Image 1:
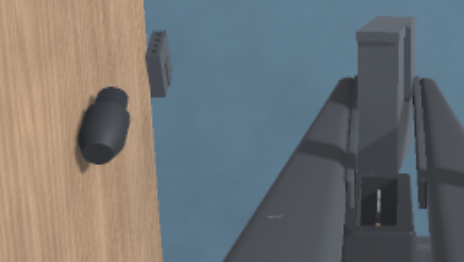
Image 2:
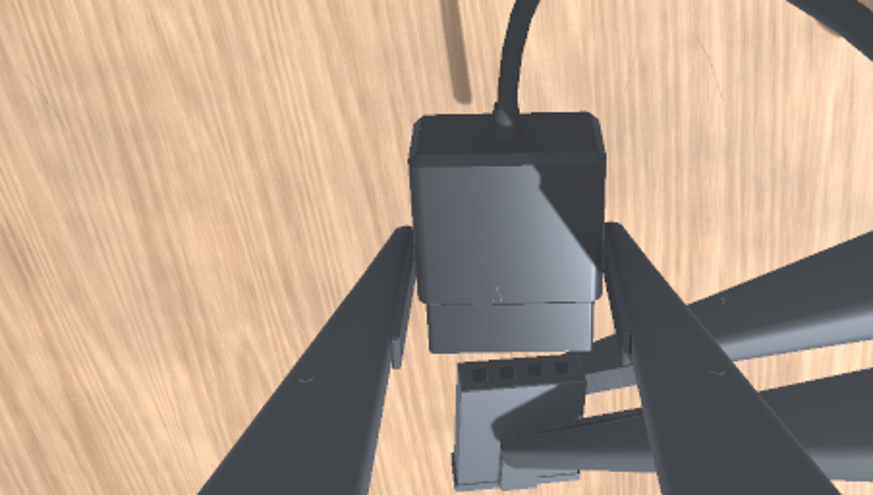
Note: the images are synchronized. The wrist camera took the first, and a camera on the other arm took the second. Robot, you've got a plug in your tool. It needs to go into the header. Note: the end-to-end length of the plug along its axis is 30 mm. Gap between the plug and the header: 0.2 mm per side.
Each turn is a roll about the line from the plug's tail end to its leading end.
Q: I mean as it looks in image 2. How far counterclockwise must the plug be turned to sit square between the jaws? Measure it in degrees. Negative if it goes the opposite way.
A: -8
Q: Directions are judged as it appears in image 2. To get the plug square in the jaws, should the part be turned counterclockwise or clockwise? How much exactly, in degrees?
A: Clockwise, 8 deg
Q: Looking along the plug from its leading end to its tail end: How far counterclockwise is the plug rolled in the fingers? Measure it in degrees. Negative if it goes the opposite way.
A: 8
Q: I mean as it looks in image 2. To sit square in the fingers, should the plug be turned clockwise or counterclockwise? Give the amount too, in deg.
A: Clockwise, 8 deg
